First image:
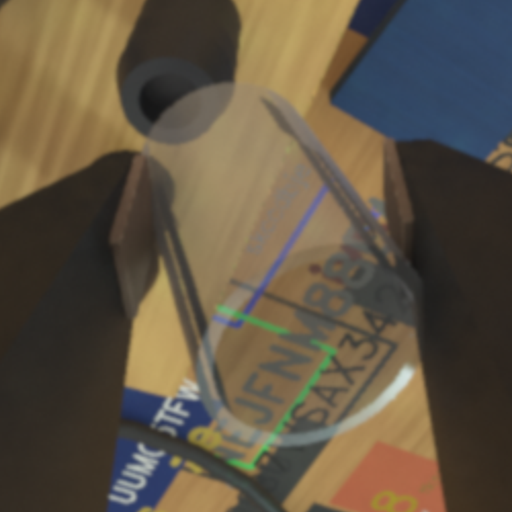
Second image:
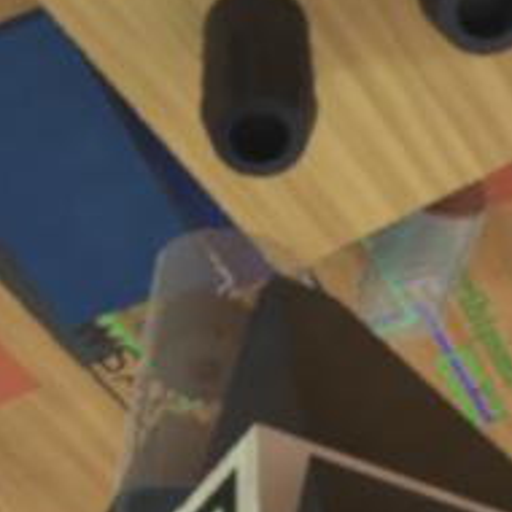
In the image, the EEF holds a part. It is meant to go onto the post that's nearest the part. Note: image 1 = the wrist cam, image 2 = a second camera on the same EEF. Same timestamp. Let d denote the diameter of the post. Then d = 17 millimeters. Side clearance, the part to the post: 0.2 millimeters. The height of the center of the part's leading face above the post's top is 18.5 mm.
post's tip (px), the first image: (170, 102)
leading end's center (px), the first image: (227, 161)
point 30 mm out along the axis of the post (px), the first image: (135, 231)
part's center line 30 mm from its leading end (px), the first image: (306, 323)
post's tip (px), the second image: (260, 138)
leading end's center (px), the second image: (234, 273)
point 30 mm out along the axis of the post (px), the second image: (265, 285)
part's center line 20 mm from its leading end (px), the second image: (214, 411)
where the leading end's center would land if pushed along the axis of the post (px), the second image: (233, 186)
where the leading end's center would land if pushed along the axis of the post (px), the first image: (234, 91)
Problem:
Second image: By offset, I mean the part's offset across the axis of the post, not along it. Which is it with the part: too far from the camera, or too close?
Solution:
Too far from the camera, 8.1 mm.
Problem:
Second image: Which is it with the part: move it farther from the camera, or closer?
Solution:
Move it closer to the camera, 8.1 mm.
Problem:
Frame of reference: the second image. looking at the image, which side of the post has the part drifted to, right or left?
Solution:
left
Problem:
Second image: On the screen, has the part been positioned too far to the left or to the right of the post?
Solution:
It has been positioned too far to the left.
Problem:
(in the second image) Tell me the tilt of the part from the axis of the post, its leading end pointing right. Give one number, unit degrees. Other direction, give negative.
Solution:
7.2
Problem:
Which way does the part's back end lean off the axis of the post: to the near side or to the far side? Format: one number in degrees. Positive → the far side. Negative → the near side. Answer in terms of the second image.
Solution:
14.6
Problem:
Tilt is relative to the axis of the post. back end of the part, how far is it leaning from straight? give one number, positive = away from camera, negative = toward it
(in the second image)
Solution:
+14.6°
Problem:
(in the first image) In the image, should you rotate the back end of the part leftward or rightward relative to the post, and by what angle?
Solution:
Leftward, 15.2°
